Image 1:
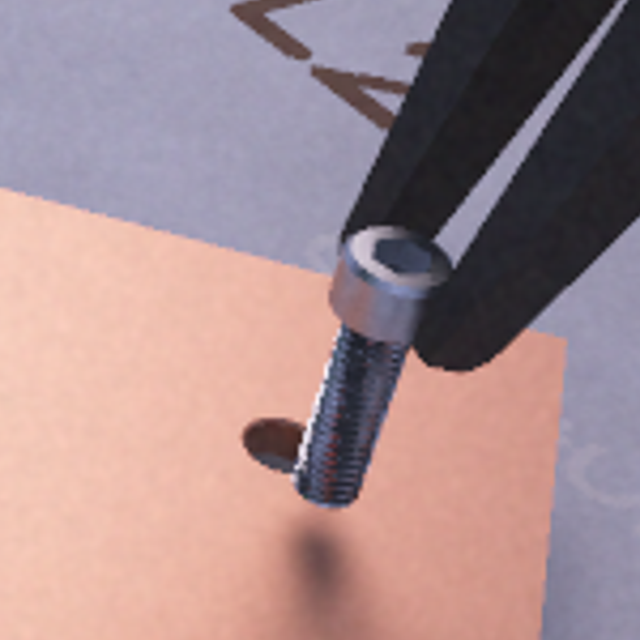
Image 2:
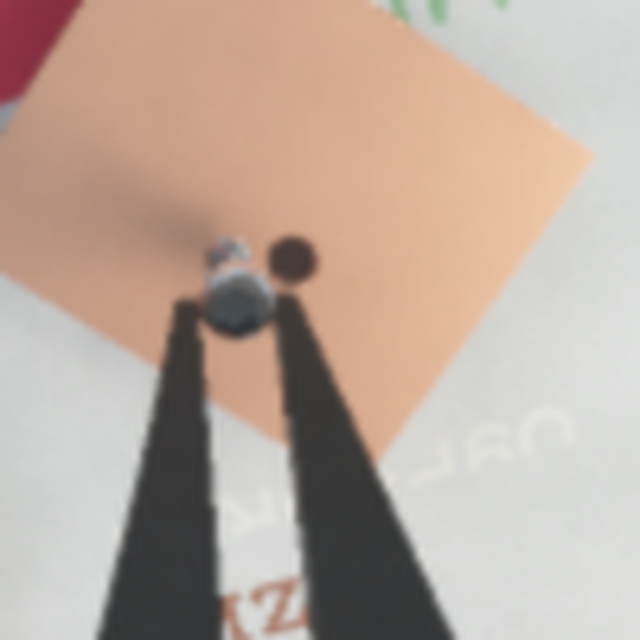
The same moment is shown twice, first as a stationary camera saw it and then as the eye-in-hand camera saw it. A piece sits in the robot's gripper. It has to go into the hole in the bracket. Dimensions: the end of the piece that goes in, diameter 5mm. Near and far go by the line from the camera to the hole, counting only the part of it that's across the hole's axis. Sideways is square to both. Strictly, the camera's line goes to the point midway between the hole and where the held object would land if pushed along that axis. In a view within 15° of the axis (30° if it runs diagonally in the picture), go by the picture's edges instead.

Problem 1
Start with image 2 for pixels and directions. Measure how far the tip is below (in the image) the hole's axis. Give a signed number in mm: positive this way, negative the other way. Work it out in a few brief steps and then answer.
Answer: Tip at x=228, y=257, hole at x=291, y=261
Gap along the axis ≈ 2.5 mm
Pushed straight in, it lands at x=227, y=252
Its miss has a component of 7.3 px toward the top of the picture
Scale that way ≈ 8.31 px/mm
Offset = 7.3 / 8.31 = 0.9 mm
Answer: -0.9

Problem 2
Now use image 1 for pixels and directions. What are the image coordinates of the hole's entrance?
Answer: x=284, y=445

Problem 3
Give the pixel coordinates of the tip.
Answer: x=324, y=488

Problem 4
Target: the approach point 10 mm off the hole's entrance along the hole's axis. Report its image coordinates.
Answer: x=317, y=342

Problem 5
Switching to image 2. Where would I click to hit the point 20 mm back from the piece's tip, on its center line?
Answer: x=237, y=304

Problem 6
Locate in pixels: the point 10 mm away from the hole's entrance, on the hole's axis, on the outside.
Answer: x=298, y=283

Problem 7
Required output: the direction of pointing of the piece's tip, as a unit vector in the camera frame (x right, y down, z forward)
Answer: [0.06, -0.33, 0.94]

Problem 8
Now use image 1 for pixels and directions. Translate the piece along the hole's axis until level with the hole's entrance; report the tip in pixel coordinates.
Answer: x=315, y=514

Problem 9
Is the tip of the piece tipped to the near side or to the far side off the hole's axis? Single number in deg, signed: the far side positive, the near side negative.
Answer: 0

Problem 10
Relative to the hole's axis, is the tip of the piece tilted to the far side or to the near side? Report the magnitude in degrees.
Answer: 0°
